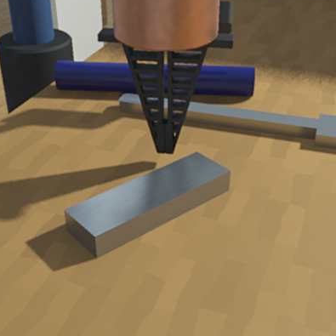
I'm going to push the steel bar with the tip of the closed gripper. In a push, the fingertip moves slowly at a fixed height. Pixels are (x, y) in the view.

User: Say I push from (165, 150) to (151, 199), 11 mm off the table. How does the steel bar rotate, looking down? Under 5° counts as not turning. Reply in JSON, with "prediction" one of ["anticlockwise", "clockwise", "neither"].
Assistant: {"prediction": "clockwise"}
